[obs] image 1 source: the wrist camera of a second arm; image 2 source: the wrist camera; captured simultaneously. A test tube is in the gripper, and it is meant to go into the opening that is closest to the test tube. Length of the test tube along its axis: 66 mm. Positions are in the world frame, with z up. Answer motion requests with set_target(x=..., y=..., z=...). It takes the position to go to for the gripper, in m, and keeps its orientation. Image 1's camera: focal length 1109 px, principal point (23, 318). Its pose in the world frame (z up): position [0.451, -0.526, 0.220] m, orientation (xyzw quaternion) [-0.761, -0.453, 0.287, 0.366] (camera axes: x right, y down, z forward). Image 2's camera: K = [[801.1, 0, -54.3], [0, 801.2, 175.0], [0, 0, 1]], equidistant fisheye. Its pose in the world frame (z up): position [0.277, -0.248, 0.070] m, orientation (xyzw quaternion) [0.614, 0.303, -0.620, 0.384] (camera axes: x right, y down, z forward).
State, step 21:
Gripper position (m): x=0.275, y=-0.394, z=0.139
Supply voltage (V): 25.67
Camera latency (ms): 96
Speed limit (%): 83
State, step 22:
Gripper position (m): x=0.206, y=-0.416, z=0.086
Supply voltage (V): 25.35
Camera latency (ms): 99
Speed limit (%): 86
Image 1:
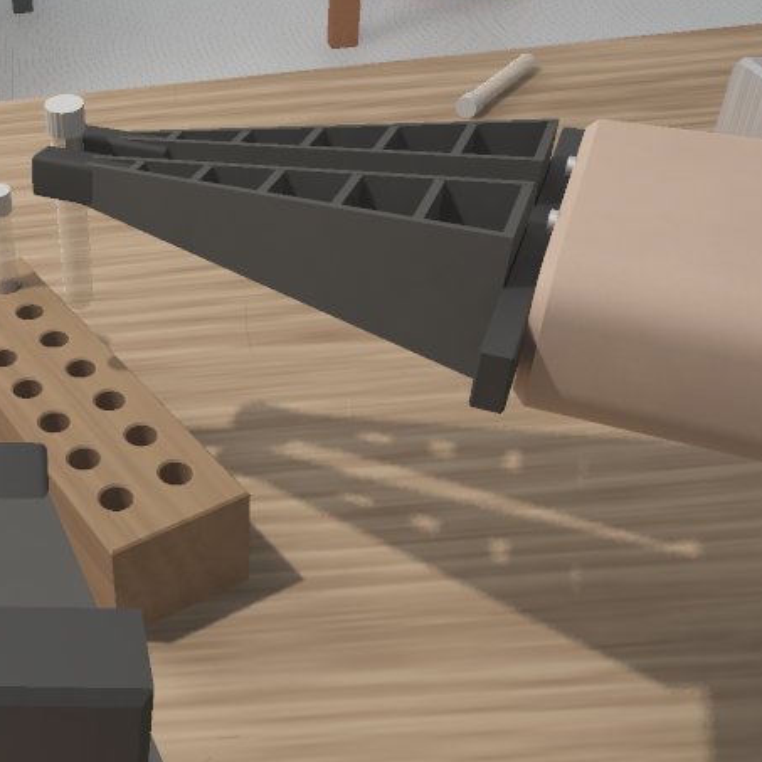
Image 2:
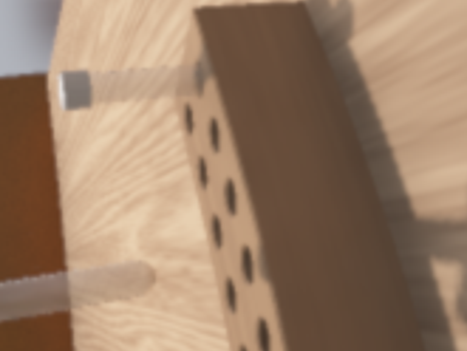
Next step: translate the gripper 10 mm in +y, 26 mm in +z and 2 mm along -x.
set_target(x=0.204, y=-0.406, z=0.112)
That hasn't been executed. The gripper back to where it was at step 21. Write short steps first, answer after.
Now at x=0.206, y=-0.416, z=0.086
Move by x=0.069, y=0.022, z=0.053
x: 0.206 + 0.069 = 0.275
y: -0.416 + 0.022 = -0.394
z: 0.086 + 0.053 = 0.139
So: set_target(x=0.275, y=-0.394, z=0.139)
